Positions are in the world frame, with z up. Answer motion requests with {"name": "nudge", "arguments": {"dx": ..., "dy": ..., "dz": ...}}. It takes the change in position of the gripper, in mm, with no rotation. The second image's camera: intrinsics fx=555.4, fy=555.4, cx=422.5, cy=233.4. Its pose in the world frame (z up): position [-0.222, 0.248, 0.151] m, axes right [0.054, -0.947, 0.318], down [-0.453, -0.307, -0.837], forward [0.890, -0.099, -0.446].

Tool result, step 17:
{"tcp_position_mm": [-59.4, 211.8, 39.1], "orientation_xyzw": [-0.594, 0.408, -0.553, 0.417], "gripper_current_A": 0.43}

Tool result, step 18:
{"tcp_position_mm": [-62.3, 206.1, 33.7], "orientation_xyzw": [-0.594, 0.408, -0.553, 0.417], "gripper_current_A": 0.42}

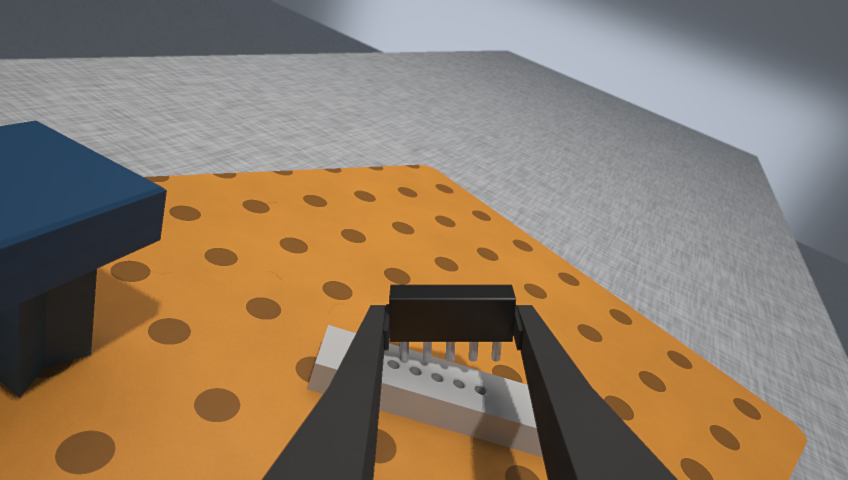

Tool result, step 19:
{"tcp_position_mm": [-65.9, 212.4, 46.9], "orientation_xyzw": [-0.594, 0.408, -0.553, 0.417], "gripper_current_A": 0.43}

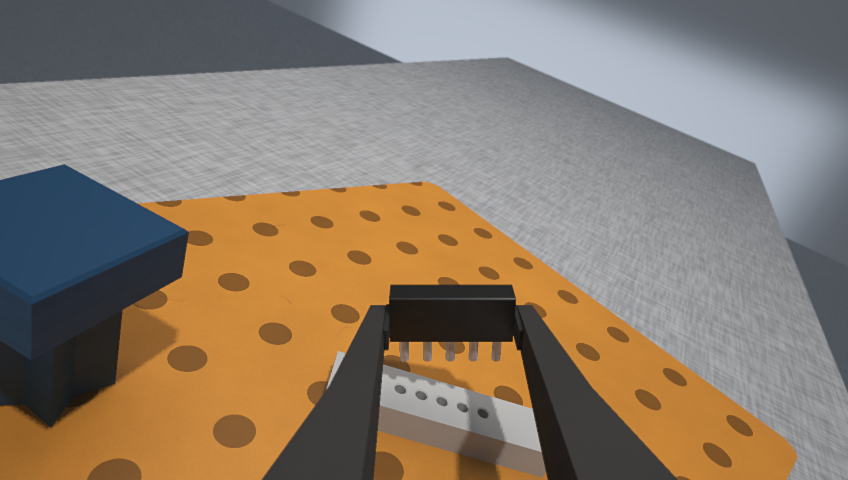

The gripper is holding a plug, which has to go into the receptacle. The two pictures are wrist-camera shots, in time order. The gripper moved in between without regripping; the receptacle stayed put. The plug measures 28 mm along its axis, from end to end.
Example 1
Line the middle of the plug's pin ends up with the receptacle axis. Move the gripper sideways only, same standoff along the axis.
{"name": "nudge", "arguments": {"dx": -0.5, "dy": -3.8, "dz": 0.0}}

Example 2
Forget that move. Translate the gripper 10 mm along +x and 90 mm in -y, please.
{"name": "nudge", "arguments": {"dx": 10.0, "dy": -90.0, "dz": 0.0}}

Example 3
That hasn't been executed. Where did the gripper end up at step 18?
[-62.3, 206.1, 33.7]
